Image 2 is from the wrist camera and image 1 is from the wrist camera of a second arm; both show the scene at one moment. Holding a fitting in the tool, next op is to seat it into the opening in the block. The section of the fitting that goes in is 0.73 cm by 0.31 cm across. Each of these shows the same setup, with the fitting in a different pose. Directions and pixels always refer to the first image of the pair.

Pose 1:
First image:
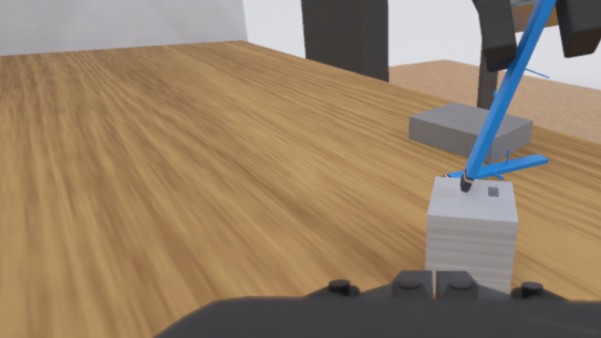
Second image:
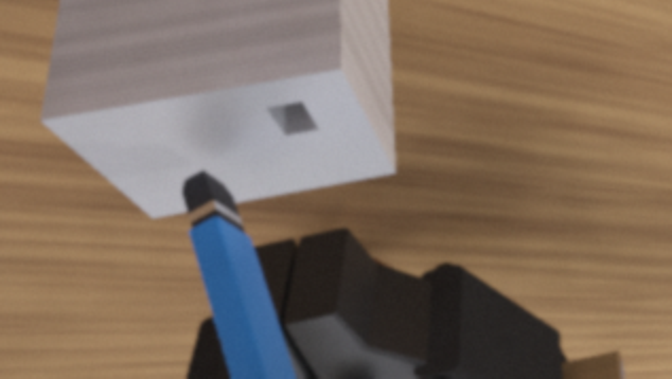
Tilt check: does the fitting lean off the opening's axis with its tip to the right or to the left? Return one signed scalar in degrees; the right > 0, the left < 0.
-18.1

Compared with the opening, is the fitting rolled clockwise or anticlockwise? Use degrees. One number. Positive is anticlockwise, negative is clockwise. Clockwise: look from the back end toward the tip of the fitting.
6.4
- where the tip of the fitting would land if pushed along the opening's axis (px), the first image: (462, 196)
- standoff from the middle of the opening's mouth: 3.3 mm

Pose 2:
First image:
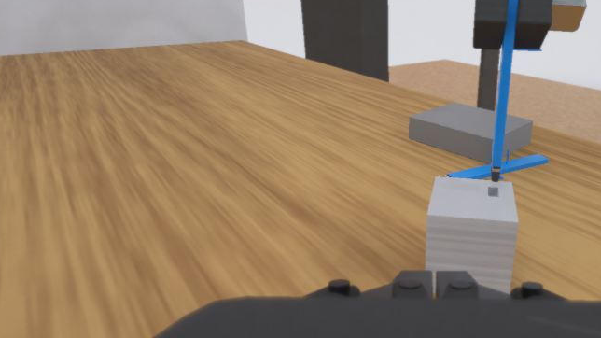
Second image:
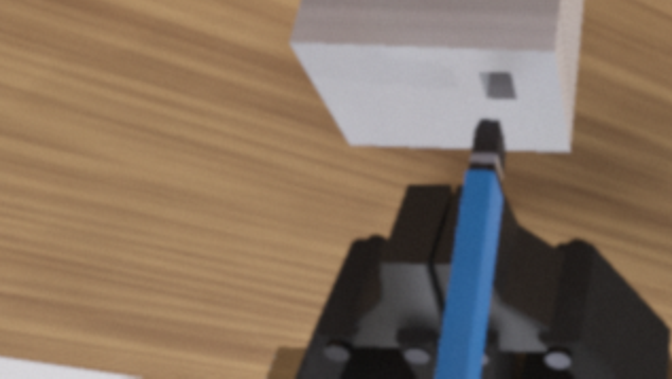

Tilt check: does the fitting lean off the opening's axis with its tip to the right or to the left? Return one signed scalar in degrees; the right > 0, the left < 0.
0.0

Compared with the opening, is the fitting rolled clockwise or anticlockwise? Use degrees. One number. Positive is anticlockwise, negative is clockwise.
0.0
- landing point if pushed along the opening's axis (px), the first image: (493, 191)
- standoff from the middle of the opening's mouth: 5.6 mm
